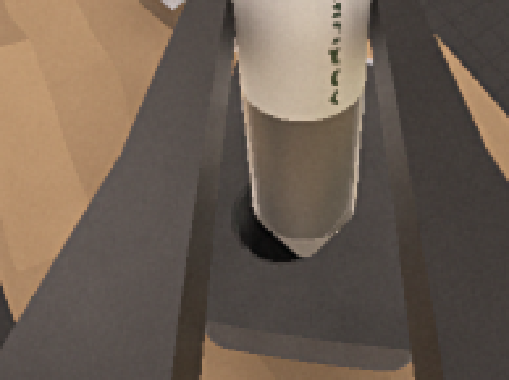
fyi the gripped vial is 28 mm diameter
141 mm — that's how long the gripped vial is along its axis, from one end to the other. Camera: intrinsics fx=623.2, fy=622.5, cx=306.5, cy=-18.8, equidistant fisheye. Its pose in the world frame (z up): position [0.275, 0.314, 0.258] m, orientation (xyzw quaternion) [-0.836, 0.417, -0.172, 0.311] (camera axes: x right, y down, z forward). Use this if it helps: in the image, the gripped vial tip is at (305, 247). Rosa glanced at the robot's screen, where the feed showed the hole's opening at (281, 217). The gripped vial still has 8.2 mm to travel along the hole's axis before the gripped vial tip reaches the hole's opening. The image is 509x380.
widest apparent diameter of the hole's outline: 93 px
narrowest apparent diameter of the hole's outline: 84 px
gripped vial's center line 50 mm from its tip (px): (303, 137)
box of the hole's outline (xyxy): [235, 176, 328, 261]
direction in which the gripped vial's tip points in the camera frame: [0.01, 0.84, 0.54]
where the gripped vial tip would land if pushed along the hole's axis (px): (304, 254)

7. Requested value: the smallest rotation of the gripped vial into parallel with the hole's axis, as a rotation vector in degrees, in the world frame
[11, -12, 0]

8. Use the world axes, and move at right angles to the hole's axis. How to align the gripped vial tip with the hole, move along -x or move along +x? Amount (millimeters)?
+x, 5.9 mm

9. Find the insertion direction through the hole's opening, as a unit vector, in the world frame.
[0.00, 0.00, -1.00]

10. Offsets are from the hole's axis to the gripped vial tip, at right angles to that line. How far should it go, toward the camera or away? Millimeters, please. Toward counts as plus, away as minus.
-12.6 mm

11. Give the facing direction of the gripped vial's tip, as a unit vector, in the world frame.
[-0.20, -0.19, -0.96]

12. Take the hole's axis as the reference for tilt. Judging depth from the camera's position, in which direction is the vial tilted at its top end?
Away from the camera's position

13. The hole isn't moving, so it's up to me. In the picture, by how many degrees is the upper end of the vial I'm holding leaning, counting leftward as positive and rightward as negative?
2.1°

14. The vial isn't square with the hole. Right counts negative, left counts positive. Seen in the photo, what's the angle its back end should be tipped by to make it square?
-2.1°

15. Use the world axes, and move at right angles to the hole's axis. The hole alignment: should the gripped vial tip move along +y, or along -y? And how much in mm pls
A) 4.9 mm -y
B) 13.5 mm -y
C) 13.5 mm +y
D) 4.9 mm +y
C

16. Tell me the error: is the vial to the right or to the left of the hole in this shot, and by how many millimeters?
To the right, 7.6 millimeters

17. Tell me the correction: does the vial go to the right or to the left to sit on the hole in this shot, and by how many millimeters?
To the left, 7.6 millimeters
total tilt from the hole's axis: 15.8°
